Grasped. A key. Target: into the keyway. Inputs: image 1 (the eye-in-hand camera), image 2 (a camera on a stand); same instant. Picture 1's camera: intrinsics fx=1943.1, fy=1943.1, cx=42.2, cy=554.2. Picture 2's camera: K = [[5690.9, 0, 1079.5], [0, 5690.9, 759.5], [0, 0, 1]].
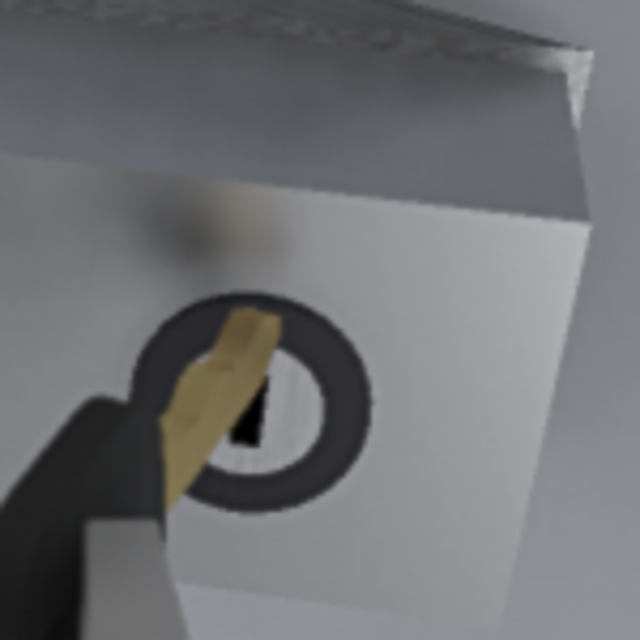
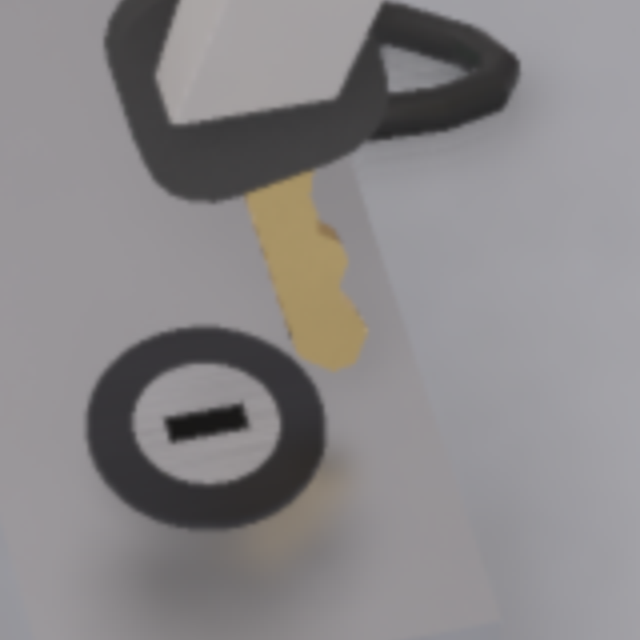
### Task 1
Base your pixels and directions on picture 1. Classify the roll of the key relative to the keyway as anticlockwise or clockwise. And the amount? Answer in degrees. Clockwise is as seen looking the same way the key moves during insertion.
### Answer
Anticlockwise, 3°
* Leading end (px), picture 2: [340, 359]
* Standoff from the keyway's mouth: 7.2 mm
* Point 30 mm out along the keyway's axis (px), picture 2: [213, 229]
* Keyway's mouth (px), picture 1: [248, 409]
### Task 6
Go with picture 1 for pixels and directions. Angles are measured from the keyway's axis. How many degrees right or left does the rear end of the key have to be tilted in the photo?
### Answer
18° right.
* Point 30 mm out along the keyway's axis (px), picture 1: [216, 592]
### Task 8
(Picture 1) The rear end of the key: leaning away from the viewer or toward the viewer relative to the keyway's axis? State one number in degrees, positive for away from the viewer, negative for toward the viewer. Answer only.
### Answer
13
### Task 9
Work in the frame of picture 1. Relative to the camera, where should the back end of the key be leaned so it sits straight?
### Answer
Toward the camera
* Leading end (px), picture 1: [264, 323]
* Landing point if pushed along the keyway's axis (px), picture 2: [337, 403]
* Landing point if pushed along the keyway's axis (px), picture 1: [270, 287]
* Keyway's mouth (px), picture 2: [206, 423]
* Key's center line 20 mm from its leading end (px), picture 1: [158, 463]
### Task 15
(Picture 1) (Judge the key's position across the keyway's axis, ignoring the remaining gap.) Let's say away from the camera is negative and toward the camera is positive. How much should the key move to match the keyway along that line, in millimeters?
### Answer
-12.1 mm
